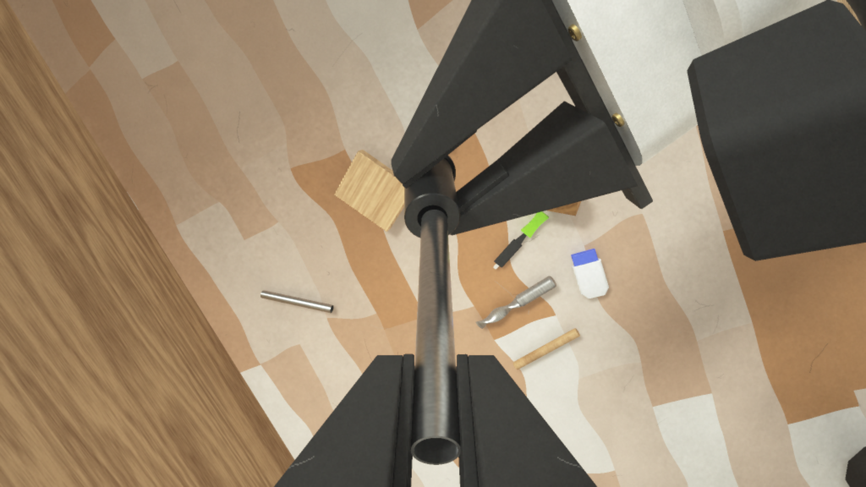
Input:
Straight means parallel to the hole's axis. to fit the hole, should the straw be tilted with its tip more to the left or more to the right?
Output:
left
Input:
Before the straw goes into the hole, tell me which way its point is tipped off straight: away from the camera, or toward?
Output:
Away
